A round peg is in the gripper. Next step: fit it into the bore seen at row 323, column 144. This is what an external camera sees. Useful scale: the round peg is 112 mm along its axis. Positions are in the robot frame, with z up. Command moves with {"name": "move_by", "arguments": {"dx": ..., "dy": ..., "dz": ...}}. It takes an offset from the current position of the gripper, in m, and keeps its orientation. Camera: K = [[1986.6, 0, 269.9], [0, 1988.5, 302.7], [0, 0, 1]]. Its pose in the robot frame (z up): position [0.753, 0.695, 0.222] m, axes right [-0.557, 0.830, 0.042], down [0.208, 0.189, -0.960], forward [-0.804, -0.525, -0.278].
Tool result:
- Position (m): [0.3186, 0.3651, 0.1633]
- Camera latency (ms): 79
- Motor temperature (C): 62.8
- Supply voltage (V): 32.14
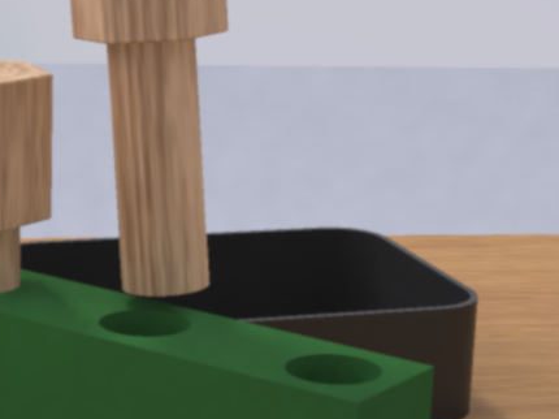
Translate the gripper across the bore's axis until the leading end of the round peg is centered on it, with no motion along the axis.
{"name": "move_by", "arguments": {"dx": 0.0201, "dy": 0.0081, "dz": 0.0000}}
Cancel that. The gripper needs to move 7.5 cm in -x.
{"name": "move_by", "arguments": {"dx": -0.0750, "dy": 0.0000, "dz": 0.0000}}
